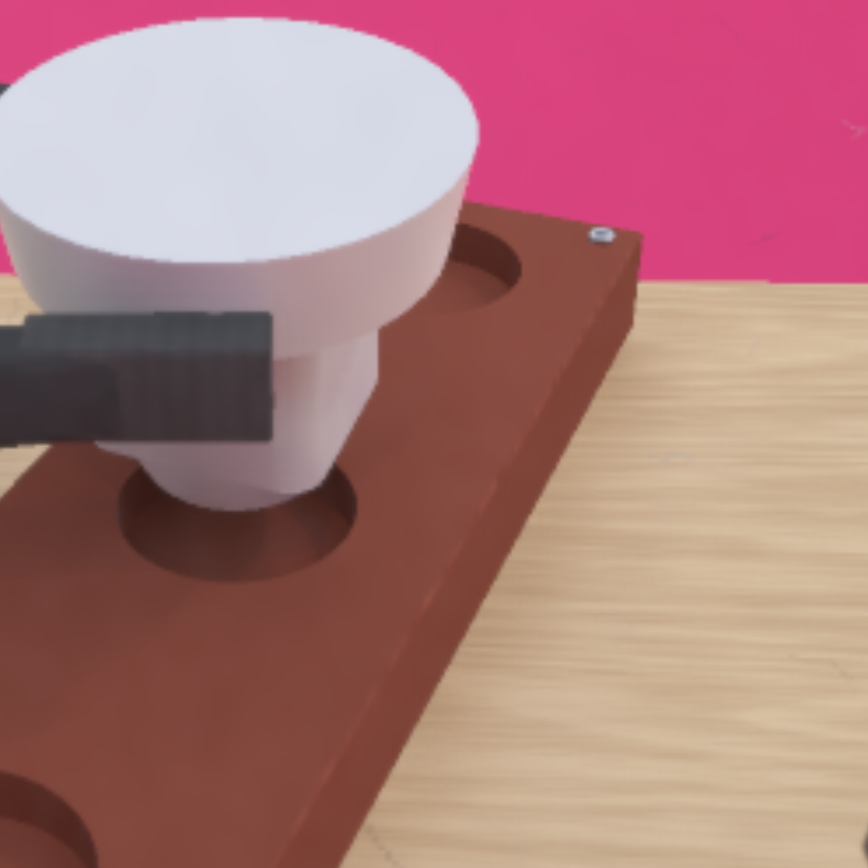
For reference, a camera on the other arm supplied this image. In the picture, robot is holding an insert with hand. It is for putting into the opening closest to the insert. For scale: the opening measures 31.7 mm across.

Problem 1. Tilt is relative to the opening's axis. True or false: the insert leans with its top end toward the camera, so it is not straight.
True

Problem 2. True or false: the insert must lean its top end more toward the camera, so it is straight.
False

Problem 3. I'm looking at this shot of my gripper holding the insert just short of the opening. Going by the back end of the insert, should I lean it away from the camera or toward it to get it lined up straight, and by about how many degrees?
Away from the camera, 4°

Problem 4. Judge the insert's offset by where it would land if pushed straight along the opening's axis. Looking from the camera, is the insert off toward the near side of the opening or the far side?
Far side
